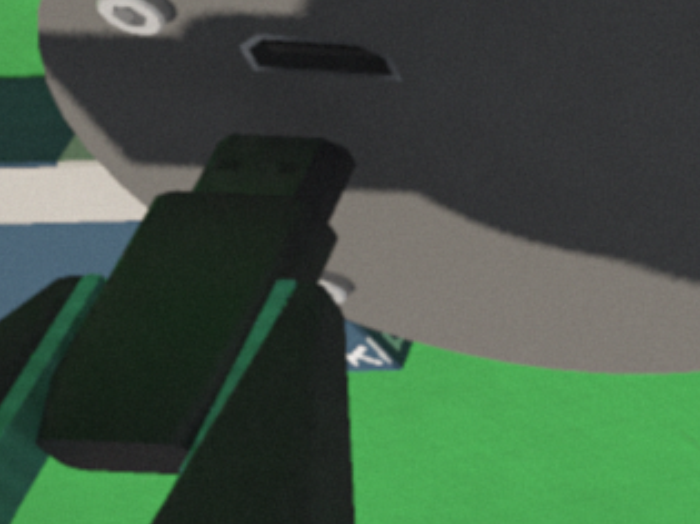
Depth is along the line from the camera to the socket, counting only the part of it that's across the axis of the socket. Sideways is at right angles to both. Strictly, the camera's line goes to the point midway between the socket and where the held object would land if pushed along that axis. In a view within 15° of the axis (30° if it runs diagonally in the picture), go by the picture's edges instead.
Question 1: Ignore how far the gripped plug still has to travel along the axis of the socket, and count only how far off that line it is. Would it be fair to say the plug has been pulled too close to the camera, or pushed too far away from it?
pushed
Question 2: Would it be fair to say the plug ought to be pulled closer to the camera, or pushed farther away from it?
pulled
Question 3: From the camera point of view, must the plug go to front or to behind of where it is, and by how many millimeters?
To front, 11 mm
